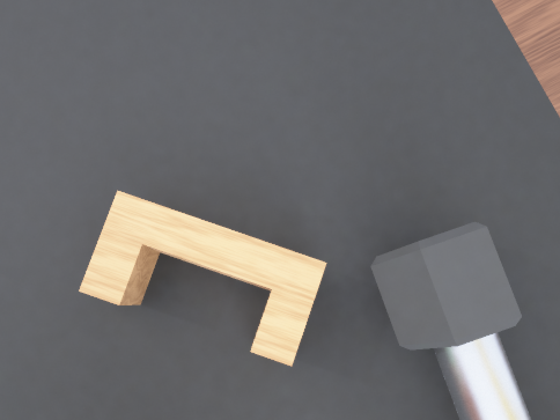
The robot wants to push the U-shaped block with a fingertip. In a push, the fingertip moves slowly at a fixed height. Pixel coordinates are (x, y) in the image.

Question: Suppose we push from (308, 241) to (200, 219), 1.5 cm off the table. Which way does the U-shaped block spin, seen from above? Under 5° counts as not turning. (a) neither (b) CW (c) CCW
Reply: a
